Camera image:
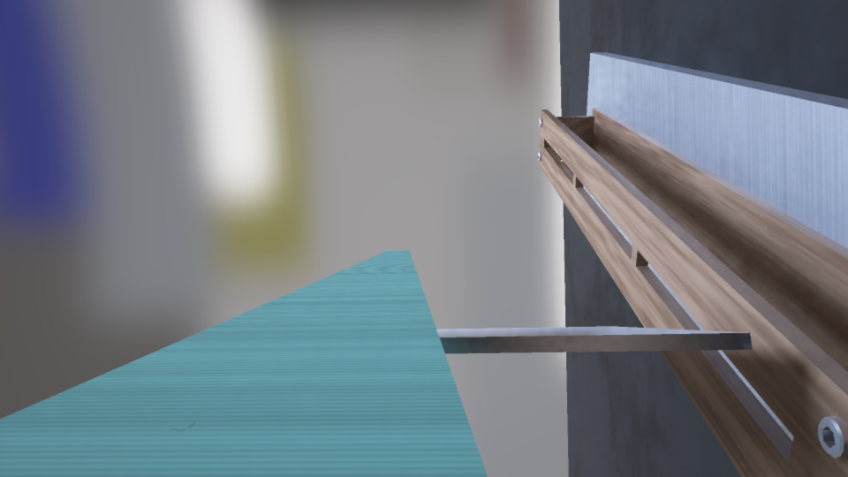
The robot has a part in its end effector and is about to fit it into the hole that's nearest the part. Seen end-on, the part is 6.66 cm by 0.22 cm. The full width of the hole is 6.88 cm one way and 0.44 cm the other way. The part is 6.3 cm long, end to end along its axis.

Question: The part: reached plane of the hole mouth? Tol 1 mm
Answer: No
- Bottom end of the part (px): (662, 334)
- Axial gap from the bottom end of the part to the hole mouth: 6.4 mm
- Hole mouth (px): (691, 326)
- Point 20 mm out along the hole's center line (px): (585, 327)
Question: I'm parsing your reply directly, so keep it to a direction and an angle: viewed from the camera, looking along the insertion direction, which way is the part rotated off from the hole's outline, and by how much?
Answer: counterclockwise 28°
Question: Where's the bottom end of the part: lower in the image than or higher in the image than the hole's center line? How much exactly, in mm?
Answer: Lower, 1.5 mm
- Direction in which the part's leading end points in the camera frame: [1.00, -0.02, -0.05]
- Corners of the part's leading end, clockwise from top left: (614, 326), (749, 332), (750, 349), (615, 335)
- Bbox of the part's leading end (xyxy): [614, 326, 750, 349]
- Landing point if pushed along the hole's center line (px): (697, 333)
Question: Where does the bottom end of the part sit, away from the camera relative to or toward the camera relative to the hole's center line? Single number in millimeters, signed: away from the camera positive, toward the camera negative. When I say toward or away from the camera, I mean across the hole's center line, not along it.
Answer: -2.4
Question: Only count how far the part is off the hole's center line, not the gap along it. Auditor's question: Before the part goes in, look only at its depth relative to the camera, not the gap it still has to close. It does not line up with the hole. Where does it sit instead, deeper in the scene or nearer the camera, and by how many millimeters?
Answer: Nearer the camera, 2.4 mm
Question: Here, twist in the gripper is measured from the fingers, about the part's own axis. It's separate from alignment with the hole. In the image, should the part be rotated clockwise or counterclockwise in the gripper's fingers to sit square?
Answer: clockwise
